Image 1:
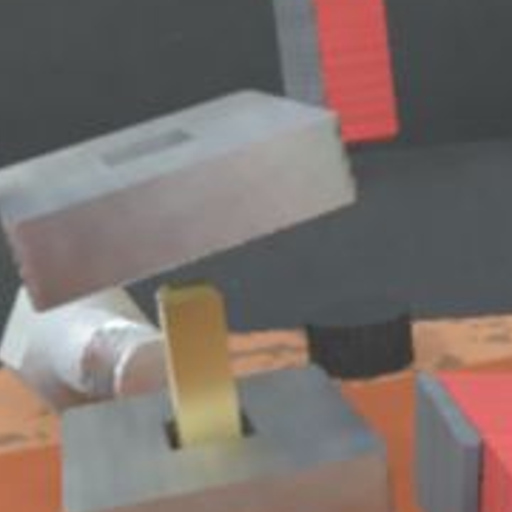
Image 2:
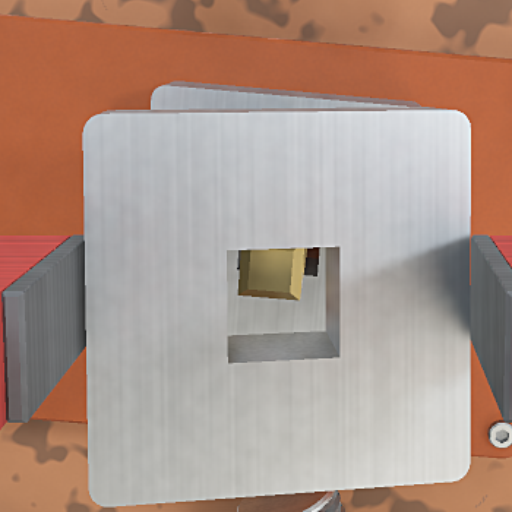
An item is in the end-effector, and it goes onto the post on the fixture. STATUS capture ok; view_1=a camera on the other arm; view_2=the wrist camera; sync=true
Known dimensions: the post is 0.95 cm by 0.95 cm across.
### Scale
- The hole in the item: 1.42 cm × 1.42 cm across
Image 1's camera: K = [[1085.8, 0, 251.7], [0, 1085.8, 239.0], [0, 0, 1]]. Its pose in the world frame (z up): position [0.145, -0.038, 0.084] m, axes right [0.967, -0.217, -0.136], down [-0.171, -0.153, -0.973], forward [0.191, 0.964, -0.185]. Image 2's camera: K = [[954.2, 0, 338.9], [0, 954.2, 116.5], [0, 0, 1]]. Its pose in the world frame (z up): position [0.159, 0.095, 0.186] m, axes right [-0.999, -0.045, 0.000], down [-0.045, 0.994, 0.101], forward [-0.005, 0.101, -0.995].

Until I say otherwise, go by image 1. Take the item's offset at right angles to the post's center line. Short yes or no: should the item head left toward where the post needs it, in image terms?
No
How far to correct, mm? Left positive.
-1 mm
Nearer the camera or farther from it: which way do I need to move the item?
Farther from it.
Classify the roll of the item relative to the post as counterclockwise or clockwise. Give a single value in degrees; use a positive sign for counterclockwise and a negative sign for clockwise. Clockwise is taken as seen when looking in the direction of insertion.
+5
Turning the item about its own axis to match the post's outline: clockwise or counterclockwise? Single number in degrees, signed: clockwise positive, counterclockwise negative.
+5
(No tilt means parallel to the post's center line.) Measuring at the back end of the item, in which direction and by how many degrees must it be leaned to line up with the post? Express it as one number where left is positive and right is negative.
-8°
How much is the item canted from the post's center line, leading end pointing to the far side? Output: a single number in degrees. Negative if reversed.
+5
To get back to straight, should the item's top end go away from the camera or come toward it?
Away
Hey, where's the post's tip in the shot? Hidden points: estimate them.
(186,284)
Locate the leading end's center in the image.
(169,224)
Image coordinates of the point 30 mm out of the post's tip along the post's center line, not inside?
(158,99)
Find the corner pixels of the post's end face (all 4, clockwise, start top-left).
(165,283), (203,277), (208,284), (169,291)
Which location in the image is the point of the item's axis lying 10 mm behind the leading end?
(151,164)
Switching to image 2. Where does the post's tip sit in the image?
(270,270)
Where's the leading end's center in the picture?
(274,282)
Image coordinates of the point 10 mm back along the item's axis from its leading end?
(281,299)
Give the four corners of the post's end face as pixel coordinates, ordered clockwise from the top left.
(250,247), (293,251), (290,292), (247,289)
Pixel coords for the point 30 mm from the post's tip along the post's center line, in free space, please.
(252,336)
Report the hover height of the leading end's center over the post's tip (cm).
1.0 cm
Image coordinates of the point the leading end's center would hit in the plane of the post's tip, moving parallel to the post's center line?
(279,263)
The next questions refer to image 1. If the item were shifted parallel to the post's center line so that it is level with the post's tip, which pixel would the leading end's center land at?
(179,287)
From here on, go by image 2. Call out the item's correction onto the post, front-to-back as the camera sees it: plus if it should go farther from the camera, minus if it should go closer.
+1 mm
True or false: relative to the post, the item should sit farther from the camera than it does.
True
